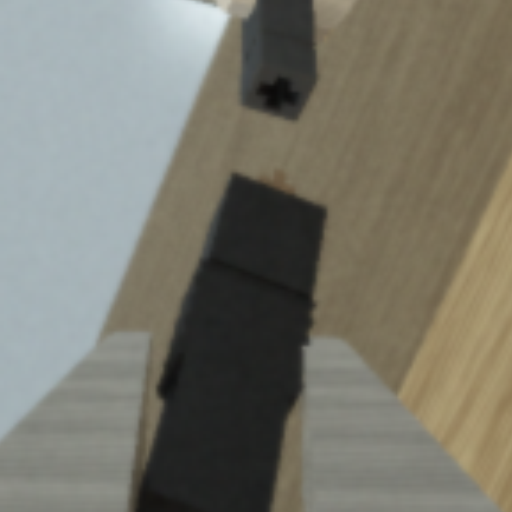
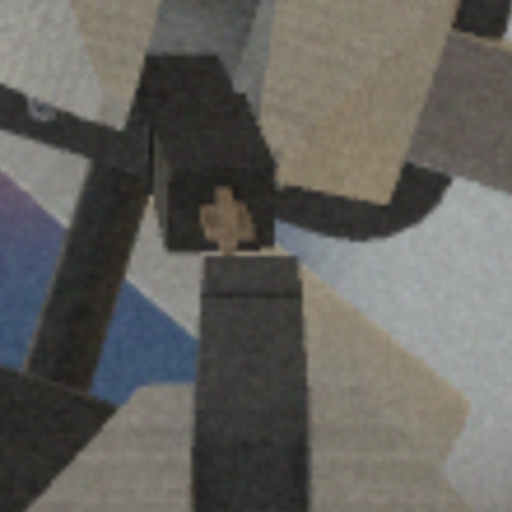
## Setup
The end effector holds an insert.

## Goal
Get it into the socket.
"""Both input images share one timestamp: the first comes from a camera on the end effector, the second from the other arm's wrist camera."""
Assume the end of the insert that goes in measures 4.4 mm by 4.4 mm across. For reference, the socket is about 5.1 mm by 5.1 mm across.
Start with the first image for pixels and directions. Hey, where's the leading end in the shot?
(275, 184)

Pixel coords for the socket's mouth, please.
(278, 94)

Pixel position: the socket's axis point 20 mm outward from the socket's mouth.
(279, 212)

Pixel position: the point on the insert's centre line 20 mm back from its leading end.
(243, 324)

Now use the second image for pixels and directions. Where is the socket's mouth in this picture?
(251, 299)

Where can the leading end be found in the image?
(230, 233)

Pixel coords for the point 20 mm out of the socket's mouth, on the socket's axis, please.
(251, 195)

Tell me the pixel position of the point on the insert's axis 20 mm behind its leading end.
(201, 151)

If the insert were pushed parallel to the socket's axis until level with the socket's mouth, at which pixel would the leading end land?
(227, 341)

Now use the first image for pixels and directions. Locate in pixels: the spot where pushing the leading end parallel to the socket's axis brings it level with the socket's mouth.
(274, 68)

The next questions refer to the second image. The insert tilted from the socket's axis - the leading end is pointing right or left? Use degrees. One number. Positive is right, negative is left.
10

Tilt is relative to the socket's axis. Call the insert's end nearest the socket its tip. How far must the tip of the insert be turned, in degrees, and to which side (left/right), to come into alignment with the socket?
10 degrees, left

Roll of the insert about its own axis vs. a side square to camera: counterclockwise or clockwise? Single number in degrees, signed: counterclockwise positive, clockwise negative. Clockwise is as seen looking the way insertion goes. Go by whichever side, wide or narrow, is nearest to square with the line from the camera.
21

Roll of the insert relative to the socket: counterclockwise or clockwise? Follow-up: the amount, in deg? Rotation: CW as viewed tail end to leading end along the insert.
2 degrees counterclockwise

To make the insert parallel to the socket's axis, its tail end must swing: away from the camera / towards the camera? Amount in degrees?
0 degrees

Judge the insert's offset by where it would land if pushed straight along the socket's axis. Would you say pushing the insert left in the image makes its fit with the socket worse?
Yes

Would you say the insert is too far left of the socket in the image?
Yes

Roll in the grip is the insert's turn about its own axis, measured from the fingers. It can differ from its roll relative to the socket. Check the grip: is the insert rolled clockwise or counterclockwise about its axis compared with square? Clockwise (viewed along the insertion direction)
clockwise

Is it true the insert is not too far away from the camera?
No

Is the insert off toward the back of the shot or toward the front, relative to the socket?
Toward the back

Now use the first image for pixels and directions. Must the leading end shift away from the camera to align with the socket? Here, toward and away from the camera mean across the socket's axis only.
yes

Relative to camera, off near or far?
Near

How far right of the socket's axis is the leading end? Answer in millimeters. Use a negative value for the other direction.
-0.5
